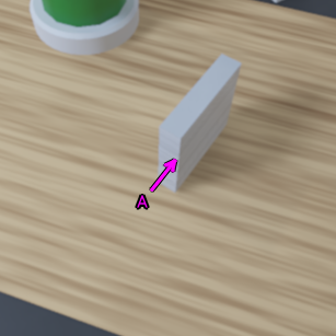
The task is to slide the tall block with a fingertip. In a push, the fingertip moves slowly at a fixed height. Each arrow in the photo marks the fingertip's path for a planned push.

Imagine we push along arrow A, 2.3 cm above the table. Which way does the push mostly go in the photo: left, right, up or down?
up

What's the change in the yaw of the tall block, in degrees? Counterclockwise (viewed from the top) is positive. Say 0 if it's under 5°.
0
